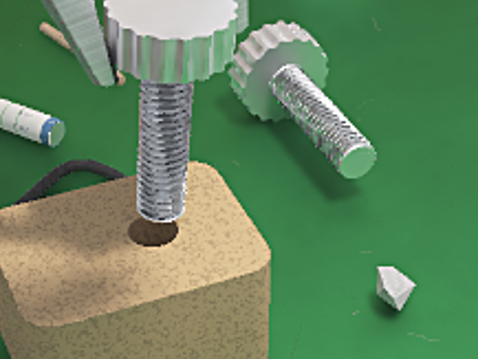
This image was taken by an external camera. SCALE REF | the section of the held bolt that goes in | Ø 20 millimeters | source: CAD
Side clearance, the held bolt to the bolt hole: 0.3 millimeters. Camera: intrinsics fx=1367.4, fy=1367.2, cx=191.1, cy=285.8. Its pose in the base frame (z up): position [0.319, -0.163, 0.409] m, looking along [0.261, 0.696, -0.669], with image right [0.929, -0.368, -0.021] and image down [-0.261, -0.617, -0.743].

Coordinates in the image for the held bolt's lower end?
(160, 208)
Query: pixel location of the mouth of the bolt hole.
(153, 230)
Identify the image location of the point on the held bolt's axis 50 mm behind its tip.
(165, 104)
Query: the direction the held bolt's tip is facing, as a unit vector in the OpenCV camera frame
[-0.06, 0.74, 0.67]
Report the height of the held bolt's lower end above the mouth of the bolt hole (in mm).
8.4 mm
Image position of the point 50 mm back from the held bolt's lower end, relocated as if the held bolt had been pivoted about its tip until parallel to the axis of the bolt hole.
(155, 104)
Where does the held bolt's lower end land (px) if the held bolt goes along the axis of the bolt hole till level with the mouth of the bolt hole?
(161, 224)
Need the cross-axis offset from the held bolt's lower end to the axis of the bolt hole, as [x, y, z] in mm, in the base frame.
[-4.3, -2.1, 0.0]
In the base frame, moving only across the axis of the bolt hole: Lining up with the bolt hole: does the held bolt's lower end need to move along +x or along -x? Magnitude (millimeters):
-x, 4.3 mm
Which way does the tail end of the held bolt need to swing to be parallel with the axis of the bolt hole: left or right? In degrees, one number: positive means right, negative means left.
-4
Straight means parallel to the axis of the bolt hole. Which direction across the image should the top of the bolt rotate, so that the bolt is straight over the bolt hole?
Left
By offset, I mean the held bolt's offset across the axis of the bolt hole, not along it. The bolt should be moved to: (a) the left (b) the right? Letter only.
a
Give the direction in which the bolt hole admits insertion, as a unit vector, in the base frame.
[0.00, 0.00, -1.00]
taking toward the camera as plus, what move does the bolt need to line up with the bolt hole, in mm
+3.4 mm
